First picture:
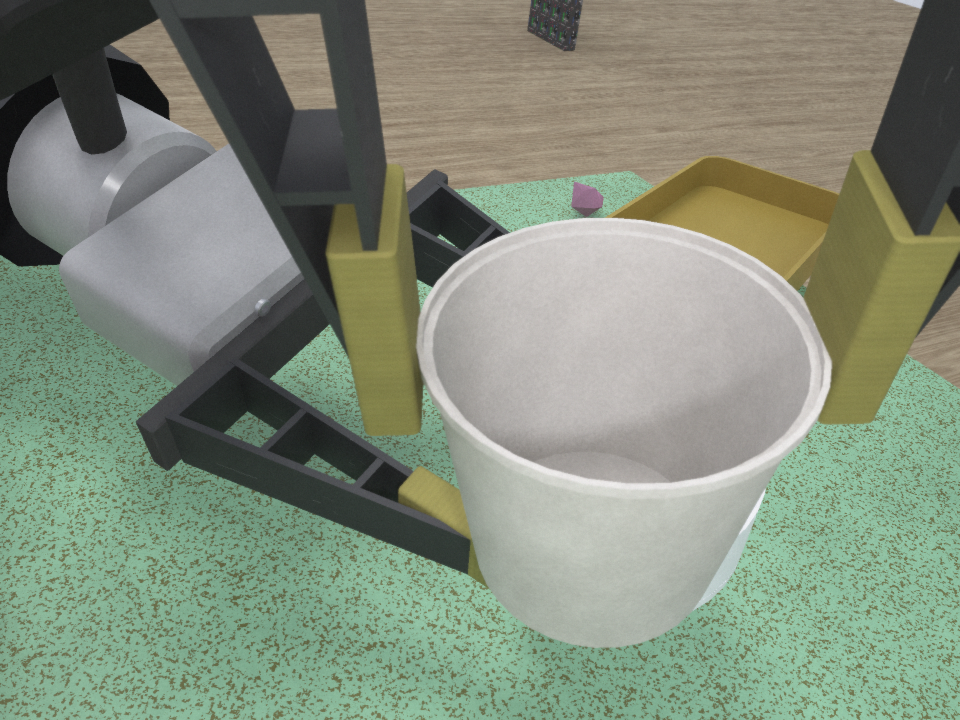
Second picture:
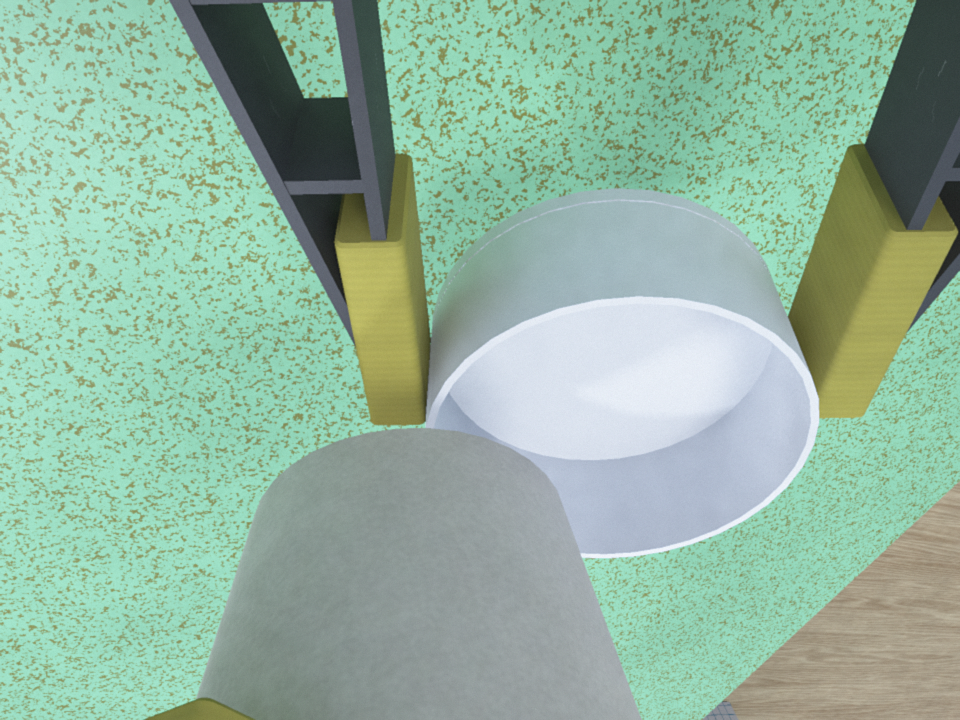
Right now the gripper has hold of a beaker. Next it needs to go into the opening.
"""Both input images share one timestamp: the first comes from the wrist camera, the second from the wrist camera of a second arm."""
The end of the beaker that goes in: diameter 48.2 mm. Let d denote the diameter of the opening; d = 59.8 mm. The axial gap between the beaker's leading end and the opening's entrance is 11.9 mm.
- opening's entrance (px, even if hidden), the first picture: [633, 450]
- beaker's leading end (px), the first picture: [592, 539]
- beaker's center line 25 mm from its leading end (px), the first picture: [602, 459]
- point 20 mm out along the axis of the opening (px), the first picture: [642, 396]
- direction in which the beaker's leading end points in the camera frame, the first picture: [0.01, 0.73, 0.68]
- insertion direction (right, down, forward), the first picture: [0.03, 0.67, 0.74]
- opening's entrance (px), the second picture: [618, 447]
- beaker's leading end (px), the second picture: [411, 536]
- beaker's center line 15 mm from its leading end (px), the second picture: [413, 621]
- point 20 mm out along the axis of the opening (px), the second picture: [634, 553]
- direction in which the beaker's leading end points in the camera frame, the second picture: [-0.09, -0.66, 0.75]
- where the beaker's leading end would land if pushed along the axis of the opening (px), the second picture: [415, 476]
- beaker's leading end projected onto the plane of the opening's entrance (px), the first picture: [588, 568]
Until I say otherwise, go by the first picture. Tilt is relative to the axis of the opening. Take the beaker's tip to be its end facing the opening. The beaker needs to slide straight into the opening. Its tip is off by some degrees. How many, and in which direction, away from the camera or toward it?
5 degrees, toward the camera.
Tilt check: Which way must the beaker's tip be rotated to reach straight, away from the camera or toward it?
The tip must be rotated 5° away from the camera.
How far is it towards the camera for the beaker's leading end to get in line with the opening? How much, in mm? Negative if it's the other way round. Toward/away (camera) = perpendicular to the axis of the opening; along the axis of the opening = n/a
-33
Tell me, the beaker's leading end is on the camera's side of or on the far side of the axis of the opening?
camera's side
